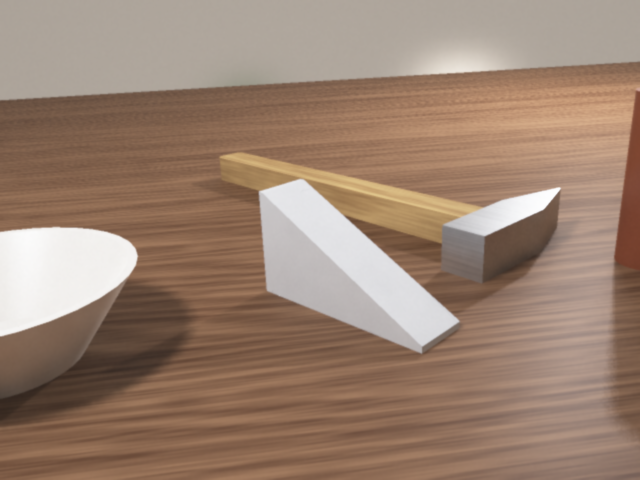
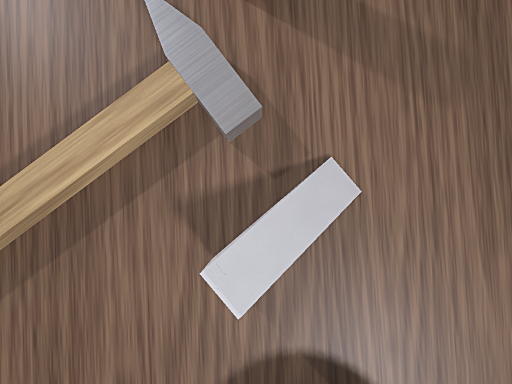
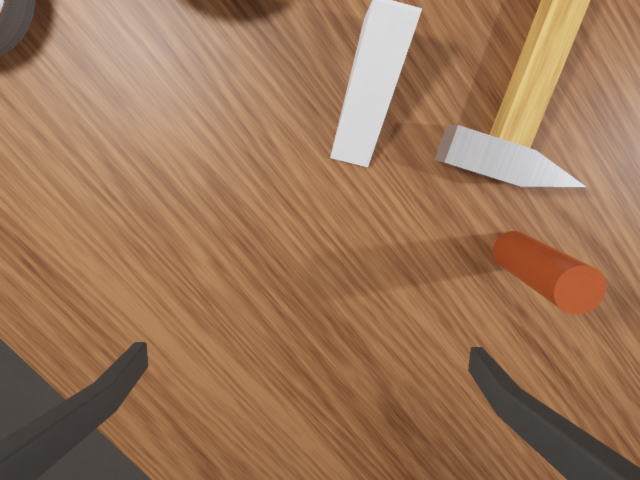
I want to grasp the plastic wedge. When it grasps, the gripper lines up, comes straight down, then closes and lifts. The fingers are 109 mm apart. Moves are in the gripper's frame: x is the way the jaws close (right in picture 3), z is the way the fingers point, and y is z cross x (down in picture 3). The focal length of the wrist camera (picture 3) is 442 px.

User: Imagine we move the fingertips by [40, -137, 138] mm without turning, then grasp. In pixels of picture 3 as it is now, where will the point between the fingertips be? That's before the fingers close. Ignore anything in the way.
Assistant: [385, 20]

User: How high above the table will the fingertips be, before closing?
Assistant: 23 mm

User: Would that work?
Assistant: Yes.
